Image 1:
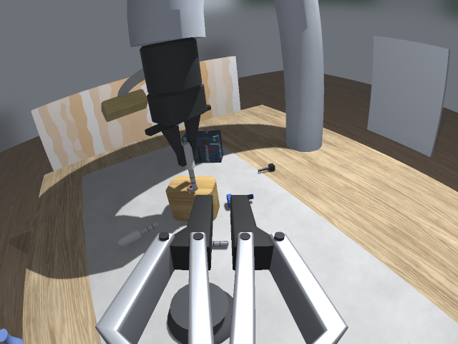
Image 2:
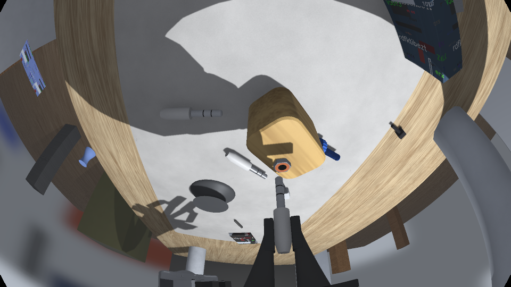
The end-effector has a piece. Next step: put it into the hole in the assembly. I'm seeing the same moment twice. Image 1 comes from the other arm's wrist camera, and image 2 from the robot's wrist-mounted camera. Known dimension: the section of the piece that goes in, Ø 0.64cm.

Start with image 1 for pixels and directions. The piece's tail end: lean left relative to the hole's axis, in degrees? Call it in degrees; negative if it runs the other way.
0
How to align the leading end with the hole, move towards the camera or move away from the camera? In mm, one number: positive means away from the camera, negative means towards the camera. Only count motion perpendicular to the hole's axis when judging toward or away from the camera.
9.3
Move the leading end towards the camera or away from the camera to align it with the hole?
away
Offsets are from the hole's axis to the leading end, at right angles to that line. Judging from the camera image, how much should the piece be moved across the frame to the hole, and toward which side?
2.5 mm toward the left
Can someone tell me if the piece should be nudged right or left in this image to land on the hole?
It should be nudged left.
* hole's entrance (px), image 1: [192, 186]
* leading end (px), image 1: [194, 188]
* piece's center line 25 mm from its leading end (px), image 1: [191, 170]
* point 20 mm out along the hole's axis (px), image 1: [189, 173]
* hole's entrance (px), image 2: [282, 167]
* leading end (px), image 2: [278, 177]
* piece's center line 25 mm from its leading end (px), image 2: [280, 204]
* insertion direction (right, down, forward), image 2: [0.01, -0.68, 0.73]
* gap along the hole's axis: 3.4 mm
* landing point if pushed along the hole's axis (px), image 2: [278, 174]
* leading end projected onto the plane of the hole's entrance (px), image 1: [194, 190]
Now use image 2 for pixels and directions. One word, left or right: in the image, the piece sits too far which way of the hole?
left
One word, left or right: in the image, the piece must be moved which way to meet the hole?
right
